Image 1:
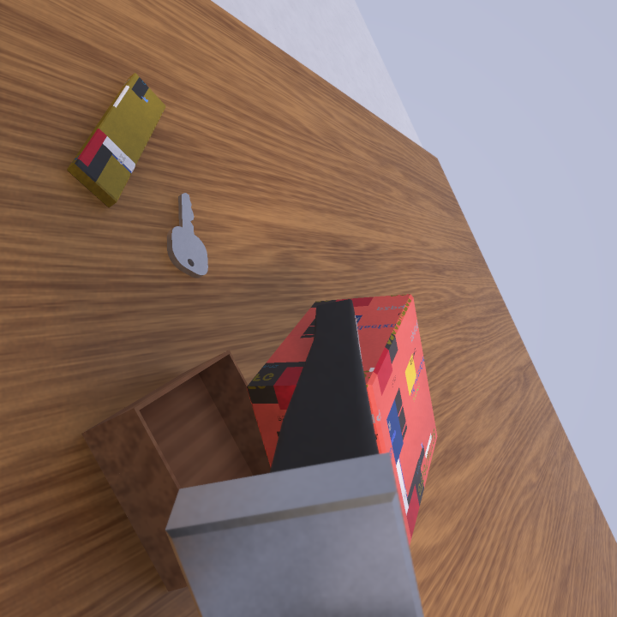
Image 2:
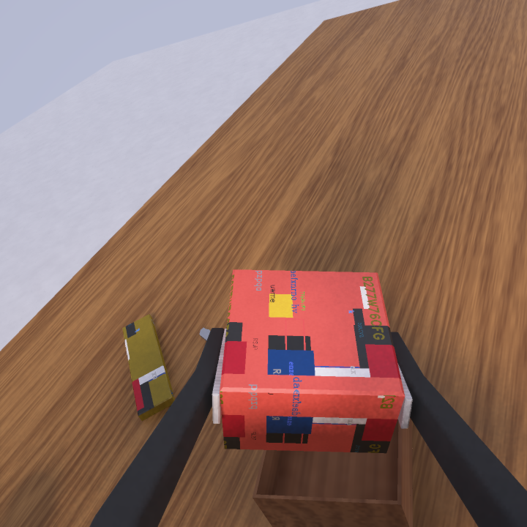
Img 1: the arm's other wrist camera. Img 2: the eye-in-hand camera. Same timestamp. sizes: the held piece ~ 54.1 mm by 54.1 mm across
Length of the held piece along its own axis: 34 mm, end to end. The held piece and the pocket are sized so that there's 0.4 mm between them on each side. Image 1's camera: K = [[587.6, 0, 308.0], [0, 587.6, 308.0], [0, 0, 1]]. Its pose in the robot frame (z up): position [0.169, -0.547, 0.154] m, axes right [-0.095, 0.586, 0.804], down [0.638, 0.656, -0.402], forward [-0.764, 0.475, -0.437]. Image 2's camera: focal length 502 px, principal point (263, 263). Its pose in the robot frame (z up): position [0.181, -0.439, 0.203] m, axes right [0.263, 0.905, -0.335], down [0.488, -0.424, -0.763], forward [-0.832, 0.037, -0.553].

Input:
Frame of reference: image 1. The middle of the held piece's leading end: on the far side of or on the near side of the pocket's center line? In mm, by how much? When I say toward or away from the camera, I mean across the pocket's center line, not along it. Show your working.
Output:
Image 1: leading end at (303, 415), pocket at (227, 449)
Image 2: leading end at (302, 385), pocket at (331, 432)
Let g be the gap along the axis, d the offset away from image 1's camera, and s the offset downward in image 1
s ≈ -1.0 mm
In image 1 it looks 25.5 mm out along the axis: 0.78 g + 0.62 d = 25.5
In image 2 it looks -2.5 mm across the axis (right is positive): 0.66 d + 0.75 s = -2.5
Solving: g = 34.8 mm, d = -2.7 mm
So: 2.7 mm to the near side

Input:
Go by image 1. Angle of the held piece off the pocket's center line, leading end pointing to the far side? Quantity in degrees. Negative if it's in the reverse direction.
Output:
-5

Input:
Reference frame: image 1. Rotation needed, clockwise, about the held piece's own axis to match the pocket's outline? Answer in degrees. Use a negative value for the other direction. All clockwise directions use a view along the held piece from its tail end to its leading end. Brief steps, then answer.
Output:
Across its leading end, its midline runs from (283, 341) to (321, 482)
Matched to the pocket, that would run from (290, 335) to (316, 490)
So it's rolled about 11° counterclockwise
So: 11

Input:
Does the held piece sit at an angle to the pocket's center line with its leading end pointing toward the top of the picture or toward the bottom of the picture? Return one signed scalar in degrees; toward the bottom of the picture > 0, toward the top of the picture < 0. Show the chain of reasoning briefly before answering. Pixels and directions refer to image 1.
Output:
Leading end at (303, 415)
30 mm back along its center line: (396, 415)
If it were straight, that would be at (386, 381)
The difference has a component of 35.6 px toward the bottom of the picture
At about 3.49 px/mm, that's 35.6 / 3.49 = 10.2 mm
Its tail end leans asin(10.2 / 30) = 20° that way, so its leading end points toward the top of the picture
So: -20

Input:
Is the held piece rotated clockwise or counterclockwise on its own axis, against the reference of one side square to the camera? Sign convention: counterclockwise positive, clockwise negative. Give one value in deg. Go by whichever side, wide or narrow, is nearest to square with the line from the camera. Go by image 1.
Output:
34

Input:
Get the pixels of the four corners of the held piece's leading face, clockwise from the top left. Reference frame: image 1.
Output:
(312, 305), (344, 434), (292, 541), (246, 387)

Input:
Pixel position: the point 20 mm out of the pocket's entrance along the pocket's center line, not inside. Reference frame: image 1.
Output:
(272, 430)

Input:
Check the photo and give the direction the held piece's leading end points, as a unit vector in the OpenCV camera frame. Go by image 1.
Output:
[-0.92, 0.07, 0.40]

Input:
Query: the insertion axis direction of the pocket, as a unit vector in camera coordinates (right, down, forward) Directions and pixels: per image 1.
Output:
[-0.80, 0.40, 0.44]

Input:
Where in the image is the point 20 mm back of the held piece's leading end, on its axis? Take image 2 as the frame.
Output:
(305, 350)

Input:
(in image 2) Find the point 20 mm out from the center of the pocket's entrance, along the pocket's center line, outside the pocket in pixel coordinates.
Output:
(317, 403)

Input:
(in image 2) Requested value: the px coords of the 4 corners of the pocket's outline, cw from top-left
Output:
(281, 382), (399, 376), (397, 500), (256, 494)

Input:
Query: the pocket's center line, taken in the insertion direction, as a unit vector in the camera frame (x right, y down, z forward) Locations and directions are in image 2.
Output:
[0.33, 0.76, 0.55]

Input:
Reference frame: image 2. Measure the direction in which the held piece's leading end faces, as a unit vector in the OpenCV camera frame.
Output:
[-0.01, 0.76, 0.65]

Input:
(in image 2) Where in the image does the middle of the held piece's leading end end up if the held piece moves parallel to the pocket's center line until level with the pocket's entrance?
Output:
(326, 437)

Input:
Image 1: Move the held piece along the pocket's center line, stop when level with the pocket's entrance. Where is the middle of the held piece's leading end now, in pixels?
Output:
(222, 447)
